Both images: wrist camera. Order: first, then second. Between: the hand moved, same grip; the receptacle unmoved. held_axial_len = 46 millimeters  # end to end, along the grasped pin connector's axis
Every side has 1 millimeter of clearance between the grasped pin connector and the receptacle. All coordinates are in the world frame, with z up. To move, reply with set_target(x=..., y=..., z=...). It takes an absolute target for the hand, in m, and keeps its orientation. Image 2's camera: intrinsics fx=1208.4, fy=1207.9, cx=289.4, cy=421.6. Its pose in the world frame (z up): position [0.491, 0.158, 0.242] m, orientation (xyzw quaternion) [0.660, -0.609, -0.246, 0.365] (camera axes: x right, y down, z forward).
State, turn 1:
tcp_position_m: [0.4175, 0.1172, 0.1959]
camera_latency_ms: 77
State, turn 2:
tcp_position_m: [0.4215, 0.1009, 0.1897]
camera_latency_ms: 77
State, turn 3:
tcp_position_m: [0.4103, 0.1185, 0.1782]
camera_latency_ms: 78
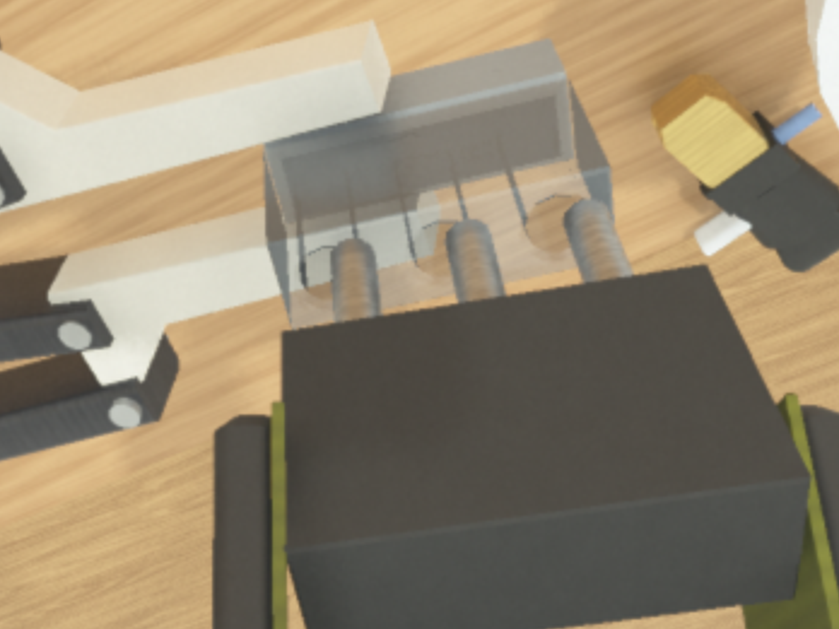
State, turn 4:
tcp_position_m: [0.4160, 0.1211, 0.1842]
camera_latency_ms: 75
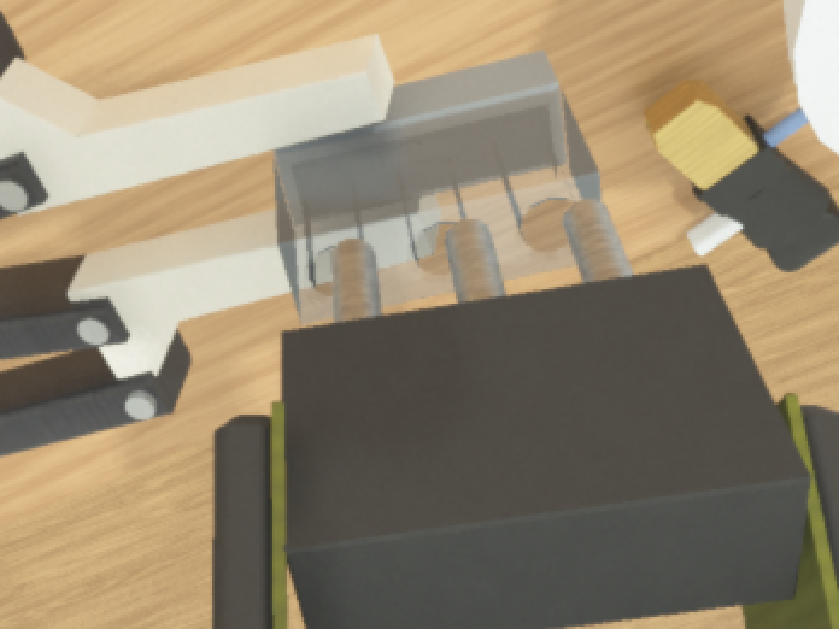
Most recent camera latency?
75 ms
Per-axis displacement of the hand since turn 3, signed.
[0.0057, 0.0026, 0.0060]
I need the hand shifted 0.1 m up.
set_target(x=0.4160, y=0.1211, z=0.2842)
